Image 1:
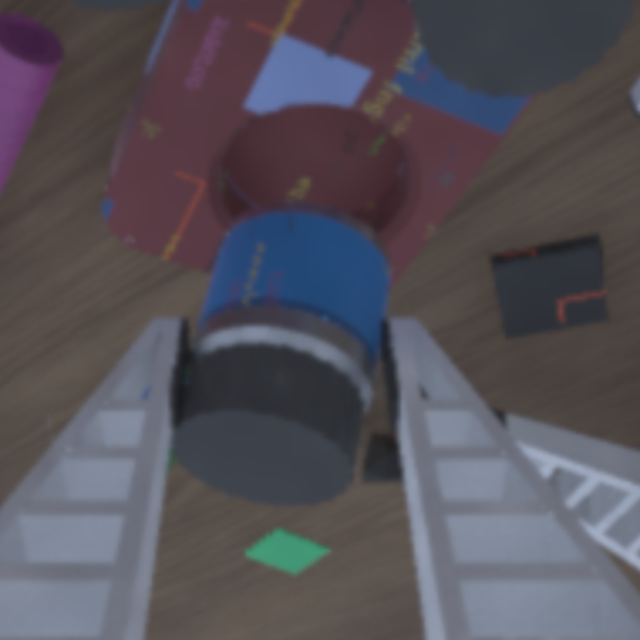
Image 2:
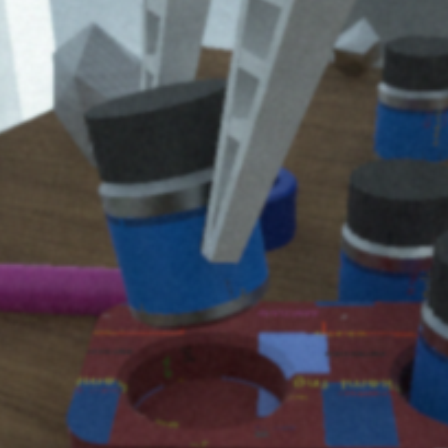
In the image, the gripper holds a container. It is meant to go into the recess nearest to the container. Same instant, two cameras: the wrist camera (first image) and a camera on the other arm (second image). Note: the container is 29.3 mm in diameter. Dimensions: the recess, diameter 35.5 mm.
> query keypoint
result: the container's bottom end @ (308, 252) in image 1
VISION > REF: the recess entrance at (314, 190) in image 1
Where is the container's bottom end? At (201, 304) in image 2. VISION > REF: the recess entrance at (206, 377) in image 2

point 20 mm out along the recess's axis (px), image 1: (316, 264)
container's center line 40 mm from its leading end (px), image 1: (263, 452)
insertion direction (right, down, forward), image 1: [0.00, -0.72, 0.69]
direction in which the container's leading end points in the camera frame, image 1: [0.18, -0.79, 0.59]
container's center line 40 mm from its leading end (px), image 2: (158, 106)
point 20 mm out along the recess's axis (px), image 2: (203, 294)
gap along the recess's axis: 17.0 mm
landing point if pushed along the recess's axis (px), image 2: (204, 373)
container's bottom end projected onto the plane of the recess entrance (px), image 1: (307, 189)
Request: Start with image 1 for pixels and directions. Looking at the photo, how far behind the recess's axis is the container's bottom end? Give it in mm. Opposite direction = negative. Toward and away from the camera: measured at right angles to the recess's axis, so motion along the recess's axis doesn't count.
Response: -0.1
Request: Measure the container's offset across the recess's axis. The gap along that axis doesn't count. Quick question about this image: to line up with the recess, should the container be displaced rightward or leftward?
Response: It should be displaced rightward.
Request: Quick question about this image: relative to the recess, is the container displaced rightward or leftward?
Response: It's displaced leftward.
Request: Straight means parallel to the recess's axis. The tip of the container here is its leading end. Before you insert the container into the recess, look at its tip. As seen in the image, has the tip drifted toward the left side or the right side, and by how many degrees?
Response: The right side, 10.8 degrees
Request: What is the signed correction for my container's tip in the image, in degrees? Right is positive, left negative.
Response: -10.8°
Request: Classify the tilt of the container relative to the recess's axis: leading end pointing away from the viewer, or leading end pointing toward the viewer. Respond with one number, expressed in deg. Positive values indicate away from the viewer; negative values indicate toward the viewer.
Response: -6.2
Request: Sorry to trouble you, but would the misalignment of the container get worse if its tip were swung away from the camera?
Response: No
